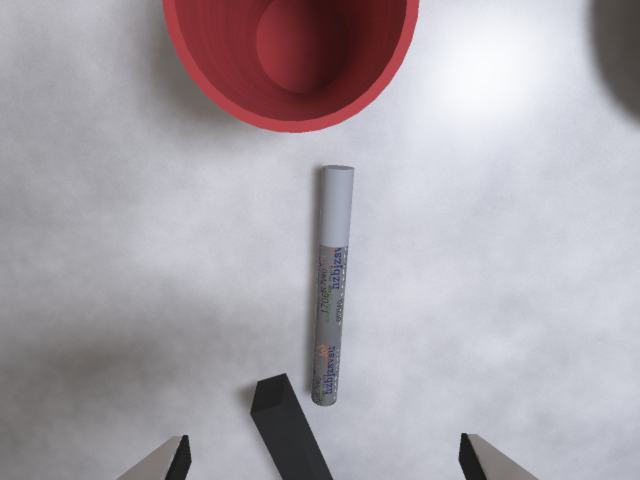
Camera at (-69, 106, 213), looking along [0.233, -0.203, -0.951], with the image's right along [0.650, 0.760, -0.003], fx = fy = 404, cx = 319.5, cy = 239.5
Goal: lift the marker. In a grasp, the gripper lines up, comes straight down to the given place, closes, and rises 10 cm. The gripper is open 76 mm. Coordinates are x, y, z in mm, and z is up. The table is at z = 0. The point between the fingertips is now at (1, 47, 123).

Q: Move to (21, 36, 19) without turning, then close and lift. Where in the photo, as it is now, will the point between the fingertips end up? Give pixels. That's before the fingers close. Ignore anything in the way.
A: (330, 327)

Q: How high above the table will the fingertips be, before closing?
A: 19 mm

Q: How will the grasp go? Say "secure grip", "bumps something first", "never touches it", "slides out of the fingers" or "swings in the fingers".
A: never touches it
